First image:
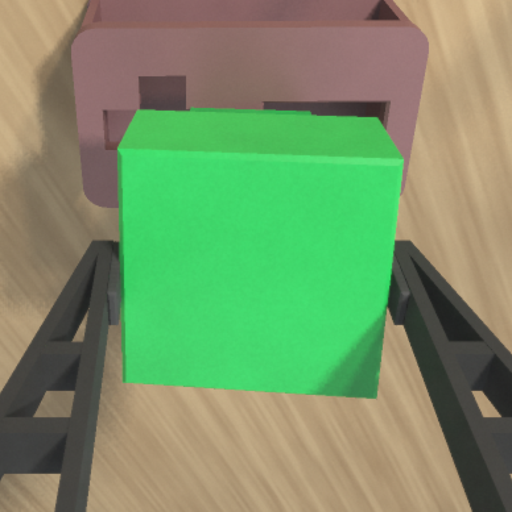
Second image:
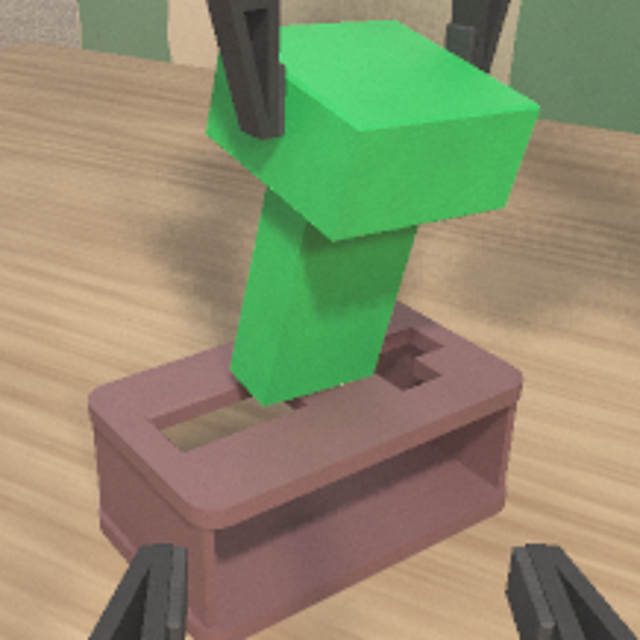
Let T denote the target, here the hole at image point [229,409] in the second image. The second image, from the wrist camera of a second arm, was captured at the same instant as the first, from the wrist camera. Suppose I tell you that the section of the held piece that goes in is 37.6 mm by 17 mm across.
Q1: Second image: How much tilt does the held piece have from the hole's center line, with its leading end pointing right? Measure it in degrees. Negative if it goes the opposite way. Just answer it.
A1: -10
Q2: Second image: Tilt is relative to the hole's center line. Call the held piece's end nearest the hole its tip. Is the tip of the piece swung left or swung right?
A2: It's swung left.
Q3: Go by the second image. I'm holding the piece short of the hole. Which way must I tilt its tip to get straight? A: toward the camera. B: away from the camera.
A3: A
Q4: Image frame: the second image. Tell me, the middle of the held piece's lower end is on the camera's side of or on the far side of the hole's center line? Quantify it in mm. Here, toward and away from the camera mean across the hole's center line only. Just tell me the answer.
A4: 13.9 mm to the far side
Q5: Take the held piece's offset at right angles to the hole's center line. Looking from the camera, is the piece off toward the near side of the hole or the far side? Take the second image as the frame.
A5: Far side
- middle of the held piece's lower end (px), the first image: (249, 134)
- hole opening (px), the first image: (322, 129)
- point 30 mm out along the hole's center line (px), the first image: (342, 180)
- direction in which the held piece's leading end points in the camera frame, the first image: [0.09, -0.30, 0.95]
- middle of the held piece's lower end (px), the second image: (302, 372)
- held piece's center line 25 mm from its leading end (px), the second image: (321, 298)
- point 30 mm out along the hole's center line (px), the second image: (227, 310)
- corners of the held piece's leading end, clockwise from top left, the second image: (229, 369), (337, 341), (372, 375), (263, 406)
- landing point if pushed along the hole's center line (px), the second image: (301, 382)
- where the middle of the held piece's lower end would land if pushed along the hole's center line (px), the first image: (248, 129)
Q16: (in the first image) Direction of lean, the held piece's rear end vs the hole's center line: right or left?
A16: left
